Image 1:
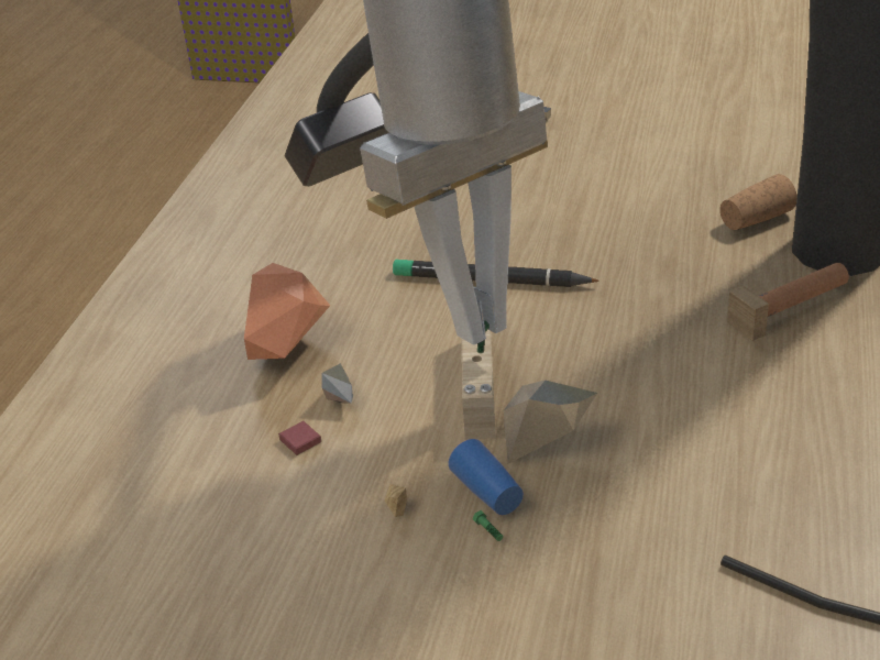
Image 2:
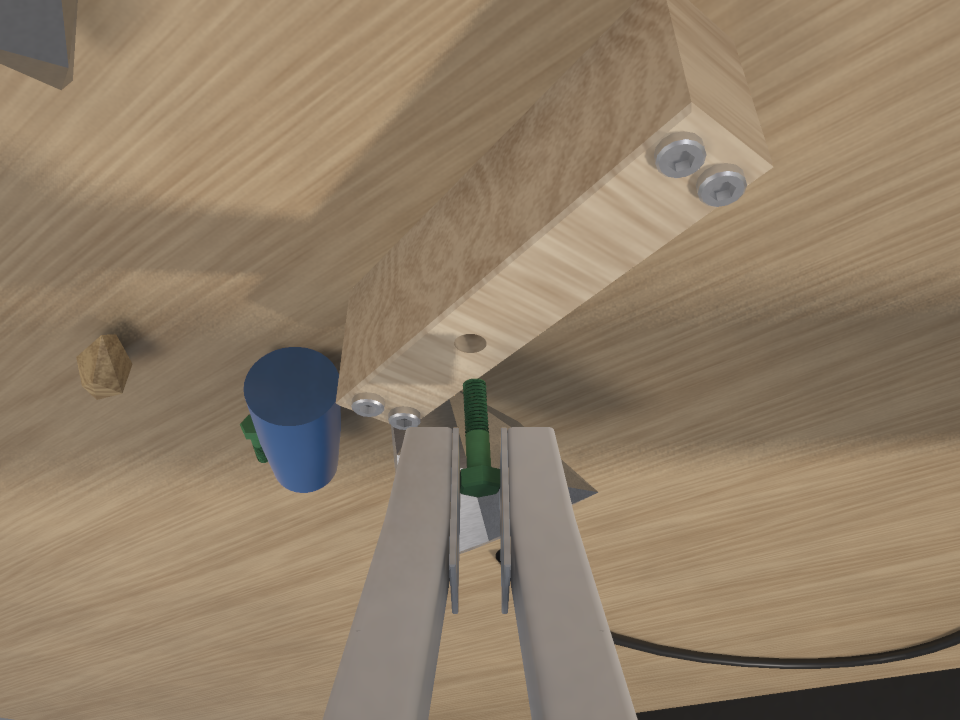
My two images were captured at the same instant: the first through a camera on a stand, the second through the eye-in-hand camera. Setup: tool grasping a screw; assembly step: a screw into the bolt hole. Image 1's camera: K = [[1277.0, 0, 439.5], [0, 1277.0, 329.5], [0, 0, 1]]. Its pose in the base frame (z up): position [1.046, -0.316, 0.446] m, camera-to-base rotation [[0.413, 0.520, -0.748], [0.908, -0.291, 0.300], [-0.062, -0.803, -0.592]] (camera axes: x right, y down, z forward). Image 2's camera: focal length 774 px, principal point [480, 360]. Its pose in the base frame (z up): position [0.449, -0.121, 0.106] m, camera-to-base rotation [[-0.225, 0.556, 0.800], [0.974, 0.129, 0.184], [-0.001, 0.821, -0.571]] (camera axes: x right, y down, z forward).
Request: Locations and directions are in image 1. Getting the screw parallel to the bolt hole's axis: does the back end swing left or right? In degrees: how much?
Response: Left, 6°

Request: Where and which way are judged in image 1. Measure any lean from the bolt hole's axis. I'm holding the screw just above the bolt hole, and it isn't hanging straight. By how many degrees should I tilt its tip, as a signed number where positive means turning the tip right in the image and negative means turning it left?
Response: 6°

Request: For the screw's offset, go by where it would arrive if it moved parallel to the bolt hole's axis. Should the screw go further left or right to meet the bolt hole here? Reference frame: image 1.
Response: left

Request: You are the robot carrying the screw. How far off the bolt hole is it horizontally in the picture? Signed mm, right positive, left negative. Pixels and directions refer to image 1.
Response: +2.2 mm

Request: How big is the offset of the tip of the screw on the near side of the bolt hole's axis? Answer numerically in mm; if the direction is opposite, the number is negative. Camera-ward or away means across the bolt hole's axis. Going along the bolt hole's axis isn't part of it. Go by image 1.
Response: 1.8

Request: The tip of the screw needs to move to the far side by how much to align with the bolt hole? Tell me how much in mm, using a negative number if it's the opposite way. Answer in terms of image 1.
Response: 1.8
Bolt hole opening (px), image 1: [476, 358]
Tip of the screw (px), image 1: [480, 351]
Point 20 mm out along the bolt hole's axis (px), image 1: [475, 328]
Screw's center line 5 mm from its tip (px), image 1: [481, 344]
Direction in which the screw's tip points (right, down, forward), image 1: [-0.04, 0.78, 0.63]
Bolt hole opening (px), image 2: [470, 343]
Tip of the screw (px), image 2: [474, 383]
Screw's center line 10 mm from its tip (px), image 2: [477, 438]
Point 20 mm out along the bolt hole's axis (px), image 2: [469, 448]
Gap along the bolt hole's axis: 6.2 mm
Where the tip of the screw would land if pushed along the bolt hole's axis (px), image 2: [474, 352]
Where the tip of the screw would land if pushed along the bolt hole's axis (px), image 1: [481, 360]

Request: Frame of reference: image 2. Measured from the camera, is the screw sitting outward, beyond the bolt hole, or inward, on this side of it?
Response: Outward

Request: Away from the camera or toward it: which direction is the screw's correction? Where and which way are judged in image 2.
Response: Toward the camera.
